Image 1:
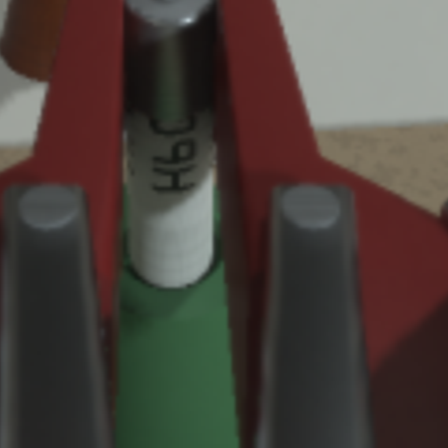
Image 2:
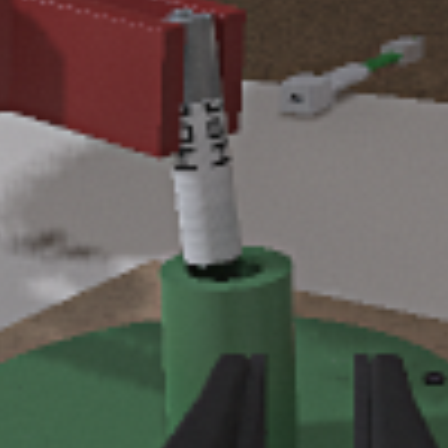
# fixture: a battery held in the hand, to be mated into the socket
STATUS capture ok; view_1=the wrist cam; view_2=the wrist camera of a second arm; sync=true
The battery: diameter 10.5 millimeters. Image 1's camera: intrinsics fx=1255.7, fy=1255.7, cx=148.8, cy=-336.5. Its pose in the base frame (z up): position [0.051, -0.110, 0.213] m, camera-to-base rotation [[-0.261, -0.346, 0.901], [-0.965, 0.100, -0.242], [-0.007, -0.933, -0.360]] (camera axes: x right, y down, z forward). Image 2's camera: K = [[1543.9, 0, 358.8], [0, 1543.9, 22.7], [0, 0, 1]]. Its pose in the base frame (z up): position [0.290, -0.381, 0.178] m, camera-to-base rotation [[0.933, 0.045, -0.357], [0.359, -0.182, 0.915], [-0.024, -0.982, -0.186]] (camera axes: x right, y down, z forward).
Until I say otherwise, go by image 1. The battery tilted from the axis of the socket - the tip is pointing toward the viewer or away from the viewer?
away
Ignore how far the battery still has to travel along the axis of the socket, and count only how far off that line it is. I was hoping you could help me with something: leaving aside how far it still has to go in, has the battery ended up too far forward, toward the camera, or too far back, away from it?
forward
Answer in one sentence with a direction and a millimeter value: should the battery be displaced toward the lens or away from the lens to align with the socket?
It should be displaced 2.7 mm away from the lens.
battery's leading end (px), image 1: (171, 252)
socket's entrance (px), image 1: (169, 242)
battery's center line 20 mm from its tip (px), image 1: (170, 141)
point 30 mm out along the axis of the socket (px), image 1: (169, 52)
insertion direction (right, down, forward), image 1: [0.01, 0.93, 0.36]
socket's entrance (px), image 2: (226, 266)
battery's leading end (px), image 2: (214, 257)
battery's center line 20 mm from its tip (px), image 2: (199, 149)
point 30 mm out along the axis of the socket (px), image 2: (219, 104)
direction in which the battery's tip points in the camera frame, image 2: [0.12, 0.99, 0.11]
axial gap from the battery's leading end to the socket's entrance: 1.2 mm
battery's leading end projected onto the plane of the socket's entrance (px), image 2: (214, 264)
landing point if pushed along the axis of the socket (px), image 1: (171, 259)
